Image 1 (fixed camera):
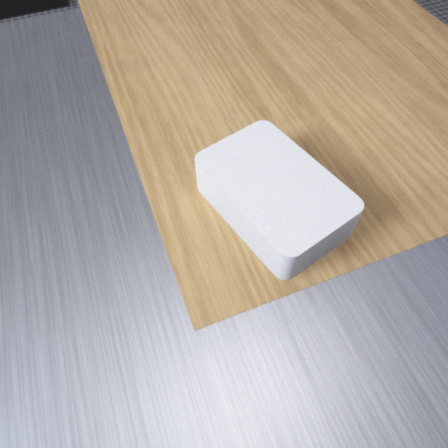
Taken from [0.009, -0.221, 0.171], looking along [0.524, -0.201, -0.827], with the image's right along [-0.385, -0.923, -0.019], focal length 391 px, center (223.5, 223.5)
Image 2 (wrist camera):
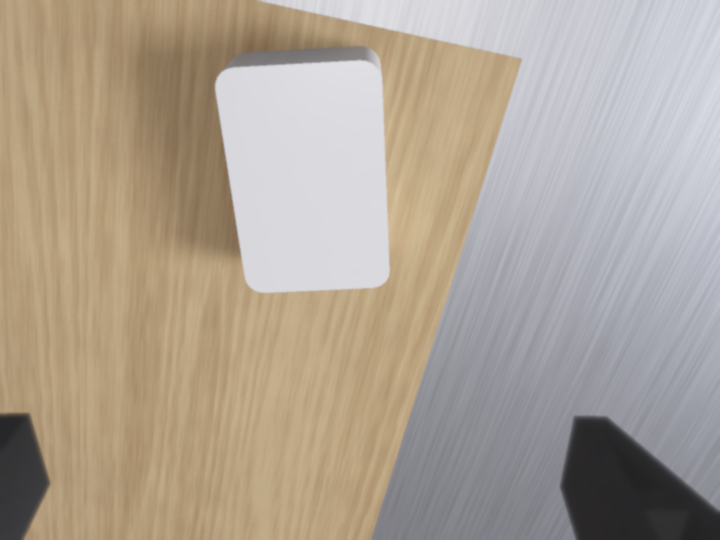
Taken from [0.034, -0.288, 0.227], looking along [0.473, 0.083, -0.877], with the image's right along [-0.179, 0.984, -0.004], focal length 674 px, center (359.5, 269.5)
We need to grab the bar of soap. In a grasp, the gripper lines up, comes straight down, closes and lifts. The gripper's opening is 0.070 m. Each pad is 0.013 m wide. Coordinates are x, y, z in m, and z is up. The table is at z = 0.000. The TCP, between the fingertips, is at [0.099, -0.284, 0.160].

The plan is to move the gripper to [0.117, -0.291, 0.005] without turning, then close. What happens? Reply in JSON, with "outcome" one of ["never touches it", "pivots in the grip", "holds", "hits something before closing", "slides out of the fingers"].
{"outcome": "holds"}

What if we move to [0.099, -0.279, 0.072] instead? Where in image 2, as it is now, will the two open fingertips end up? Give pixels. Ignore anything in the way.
[211, 201] and [494, 202]

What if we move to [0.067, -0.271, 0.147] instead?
[173, 209] and [719, 212]
